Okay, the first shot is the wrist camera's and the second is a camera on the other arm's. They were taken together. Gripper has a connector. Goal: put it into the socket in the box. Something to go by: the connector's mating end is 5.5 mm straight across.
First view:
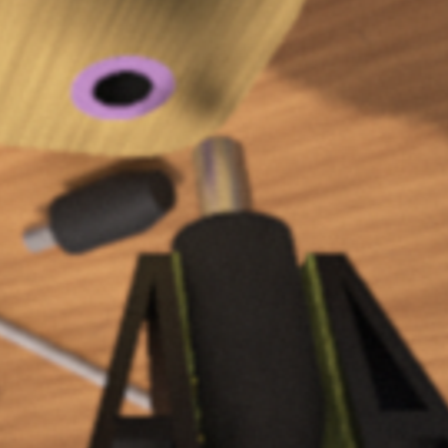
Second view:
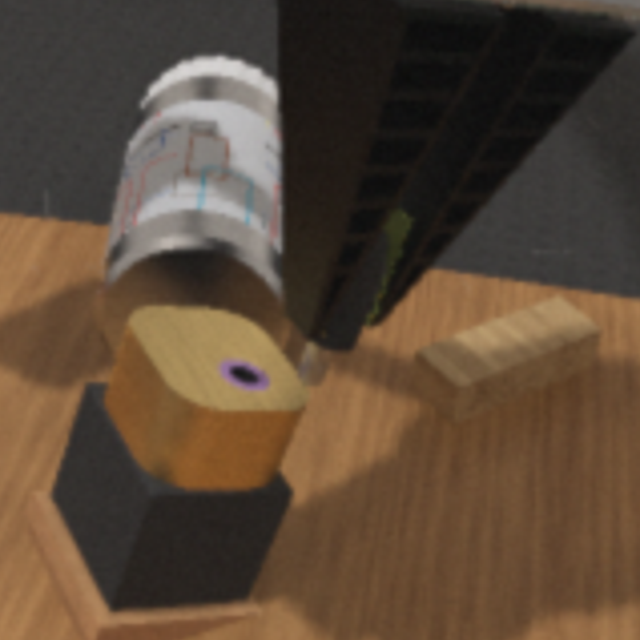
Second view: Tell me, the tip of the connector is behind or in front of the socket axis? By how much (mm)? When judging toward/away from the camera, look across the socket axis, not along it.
4 mm behind
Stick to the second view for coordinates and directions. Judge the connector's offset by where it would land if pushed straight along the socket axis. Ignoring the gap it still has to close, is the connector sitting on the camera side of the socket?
No
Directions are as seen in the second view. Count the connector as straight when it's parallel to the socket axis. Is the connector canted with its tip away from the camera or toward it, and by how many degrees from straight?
Tip away from the camera, 2.0°
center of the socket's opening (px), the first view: (122, 88)
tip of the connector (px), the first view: (216, 145)
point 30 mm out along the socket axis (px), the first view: (165, 392)
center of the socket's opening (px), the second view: (244, 375)
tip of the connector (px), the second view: (308, 381)
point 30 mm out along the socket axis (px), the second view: (298, 241)
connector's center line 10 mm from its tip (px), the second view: (325, 338)
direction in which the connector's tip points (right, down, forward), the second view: [-0.34, 0.78, 0.53]
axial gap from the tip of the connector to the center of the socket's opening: 2 mm
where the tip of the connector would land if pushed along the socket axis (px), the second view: (304, 390)
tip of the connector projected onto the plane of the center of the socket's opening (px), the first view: (212, 126)
